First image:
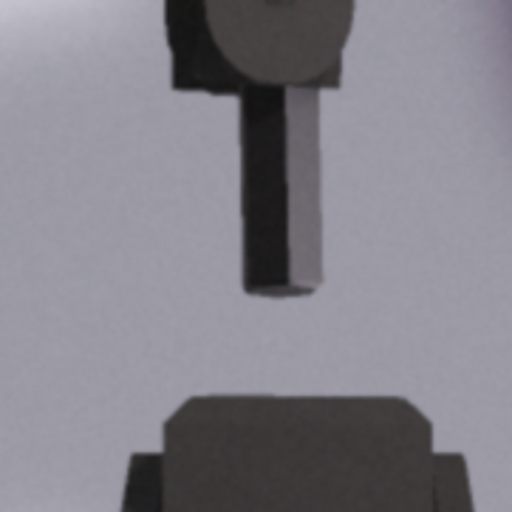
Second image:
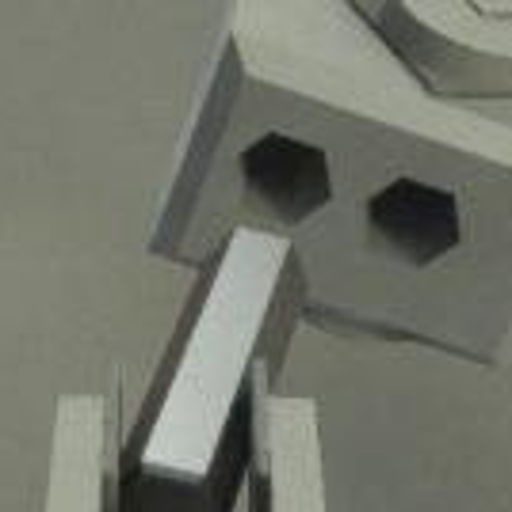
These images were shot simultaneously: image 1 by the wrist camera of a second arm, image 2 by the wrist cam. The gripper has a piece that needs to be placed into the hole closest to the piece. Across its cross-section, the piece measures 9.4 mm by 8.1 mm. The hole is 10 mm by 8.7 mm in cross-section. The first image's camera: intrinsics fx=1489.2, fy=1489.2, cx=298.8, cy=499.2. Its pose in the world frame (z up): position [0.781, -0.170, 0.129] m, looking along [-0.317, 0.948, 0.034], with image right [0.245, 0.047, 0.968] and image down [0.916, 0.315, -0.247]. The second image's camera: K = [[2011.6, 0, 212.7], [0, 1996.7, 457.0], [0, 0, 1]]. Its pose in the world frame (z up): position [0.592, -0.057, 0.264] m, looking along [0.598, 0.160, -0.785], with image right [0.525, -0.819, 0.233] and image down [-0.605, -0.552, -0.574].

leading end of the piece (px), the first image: (282,291)
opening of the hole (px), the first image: (307,395)
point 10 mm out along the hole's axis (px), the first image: (308,303)
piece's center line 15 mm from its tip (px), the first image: (279,155)
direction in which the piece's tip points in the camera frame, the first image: [0.02, 1.00, -0.04]
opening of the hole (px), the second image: (280,180)
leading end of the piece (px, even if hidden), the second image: (257,269)
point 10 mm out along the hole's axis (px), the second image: (272,237)
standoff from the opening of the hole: 11 mm
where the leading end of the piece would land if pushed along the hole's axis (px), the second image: (267,203)
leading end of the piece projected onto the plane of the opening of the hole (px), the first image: (282,395)
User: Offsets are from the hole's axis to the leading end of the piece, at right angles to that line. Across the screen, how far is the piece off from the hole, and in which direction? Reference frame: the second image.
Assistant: 1 mm to the left
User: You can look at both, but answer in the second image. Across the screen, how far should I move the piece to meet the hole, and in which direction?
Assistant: 1 mm to the right
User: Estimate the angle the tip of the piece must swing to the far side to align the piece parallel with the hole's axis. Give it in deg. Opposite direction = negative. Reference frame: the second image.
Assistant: 0
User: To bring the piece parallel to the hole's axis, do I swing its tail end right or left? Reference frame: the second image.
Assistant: right
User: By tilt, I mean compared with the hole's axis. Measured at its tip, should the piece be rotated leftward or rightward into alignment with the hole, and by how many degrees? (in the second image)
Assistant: Leftward, 7°
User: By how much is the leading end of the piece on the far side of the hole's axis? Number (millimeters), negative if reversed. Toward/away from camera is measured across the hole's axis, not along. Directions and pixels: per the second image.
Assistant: 3
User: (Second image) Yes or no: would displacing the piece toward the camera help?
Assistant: Yes
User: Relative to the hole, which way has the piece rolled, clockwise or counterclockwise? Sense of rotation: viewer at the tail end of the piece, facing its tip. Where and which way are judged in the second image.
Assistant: counterclockwise
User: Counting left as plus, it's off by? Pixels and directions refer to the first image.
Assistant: 3 mm
